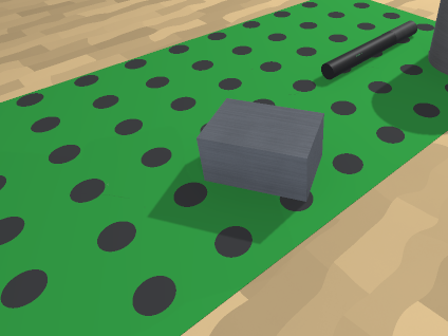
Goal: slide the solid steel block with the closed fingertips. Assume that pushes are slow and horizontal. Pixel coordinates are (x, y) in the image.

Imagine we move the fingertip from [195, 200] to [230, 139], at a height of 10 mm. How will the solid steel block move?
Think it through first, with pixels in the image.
In the image, it goes mostly up.
The center of mass is at [264, 147]. Projected to the push's height, it's at [264, 156].
The push's line passes left of the center of mass.
Pushing up, left of the center of mass, turns it clockwise.
Answer: It slides, and turns clockwise by about 45° (seen from above).
